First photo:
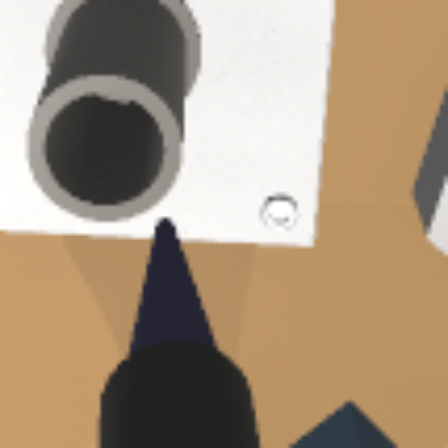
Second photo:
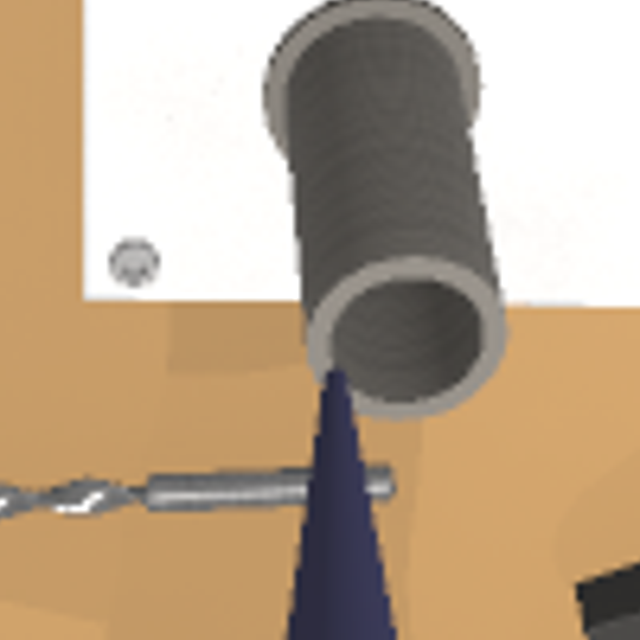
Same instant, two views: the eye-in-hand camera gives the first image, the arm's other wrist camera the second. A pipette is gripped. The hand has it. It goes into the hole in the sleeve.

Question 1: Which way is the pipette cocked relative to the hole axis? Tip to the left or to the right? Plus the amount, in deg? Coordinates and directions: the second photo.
right, 3°
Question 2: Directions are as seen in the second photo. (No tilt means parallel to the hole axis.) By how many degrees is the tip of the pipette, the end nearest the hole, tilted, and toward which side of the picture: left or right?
3° to the right
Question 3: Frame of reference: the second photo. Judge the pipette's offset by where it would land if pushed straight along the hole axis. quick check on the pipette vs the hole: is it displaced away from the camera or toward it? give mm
toward the camera, 6 mm
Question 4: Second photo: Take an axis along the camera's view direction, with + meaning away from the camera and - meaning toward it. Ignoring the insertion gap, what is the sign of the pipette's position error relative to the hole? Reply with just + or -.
-
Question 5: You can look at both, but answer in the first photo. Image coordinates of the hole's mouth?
(104, 149)
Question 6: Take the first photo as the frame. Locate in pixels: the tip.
(165, 225)
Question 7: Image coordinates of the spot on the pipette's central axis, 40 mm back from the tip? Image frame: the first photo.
(176, 411)
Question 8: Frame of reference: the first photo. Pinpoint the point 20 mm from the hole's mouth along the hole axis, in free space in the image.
(91, 217)
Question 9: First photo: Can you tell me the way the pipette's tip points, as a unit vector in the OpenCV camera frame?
[-0.05, -0.37, 0.93]
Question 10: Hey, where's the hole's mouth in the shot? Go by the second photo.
(406, 341)
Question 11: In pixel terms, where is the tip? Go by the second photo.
(335, 376)
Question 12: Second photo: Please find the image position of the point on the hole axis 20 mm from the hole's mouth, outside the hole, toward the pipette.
(428, 491)
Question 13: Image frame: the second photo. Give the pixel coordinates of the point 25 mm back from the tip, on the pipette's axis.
(339, 583)
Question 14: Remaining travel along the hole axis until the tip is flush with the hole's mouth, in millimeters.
11 mm
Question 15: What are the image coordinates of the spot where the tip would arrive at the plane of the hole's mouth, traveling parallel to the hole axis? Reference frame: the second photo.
(327, 298)
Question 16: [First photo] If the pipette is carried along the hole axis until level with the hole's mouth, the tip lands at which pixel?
(167, 189)
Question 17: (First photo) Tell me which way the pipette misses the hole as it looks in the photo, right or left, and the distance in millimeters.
Right, 8 millimeters
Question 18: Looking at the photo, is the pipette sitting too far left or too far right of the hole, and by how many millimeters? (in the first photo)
Too far right, 8 mm
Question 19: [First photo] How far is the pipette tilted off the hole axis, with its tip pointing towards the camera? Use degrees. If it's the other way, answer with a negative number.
-1
